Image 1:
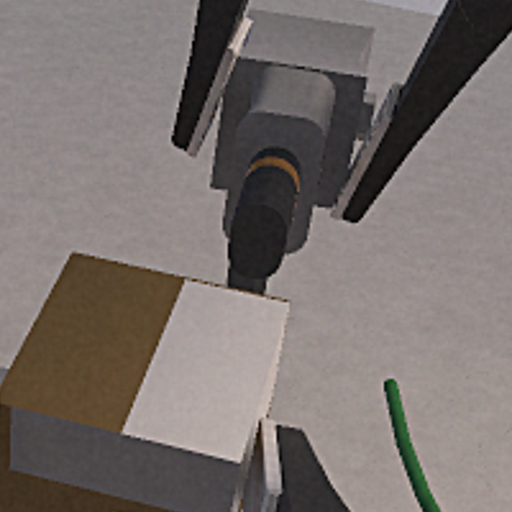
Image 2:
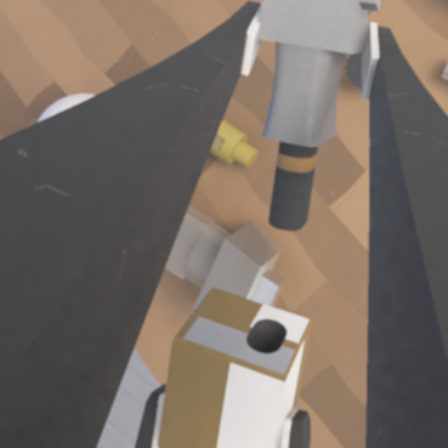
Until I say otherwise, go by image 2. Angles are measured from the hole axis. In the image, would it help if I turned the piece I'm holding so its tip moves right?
No
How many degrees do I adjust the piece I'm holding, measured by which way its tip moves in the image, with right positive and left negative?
-2°
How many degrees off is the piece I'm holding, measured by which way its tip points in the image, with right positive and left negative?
2°
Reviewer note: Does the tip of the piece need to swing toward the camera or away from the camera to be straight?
The tip needs to swing 9° away from the camera.
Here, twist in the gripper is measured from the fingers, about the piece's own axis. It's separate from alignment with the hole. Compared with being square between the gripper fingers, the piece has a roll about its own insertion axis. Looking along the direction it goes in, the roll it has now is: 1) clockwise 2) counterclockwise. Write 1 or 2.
1
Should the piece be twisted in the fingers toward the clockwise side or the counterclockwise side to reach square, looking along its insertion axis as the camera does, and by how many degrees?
the counterclockwise side, 14 degrees
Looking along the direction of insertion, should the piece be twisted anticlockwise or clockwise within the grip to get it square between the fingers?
anticlockwise
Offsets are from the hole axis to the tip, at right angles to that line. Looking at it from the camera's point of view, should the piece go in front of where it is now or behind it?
front
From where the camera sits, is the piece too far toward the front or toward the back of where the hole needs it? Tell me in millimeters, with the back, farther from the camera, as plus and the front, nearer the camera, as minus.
+1.7 mm
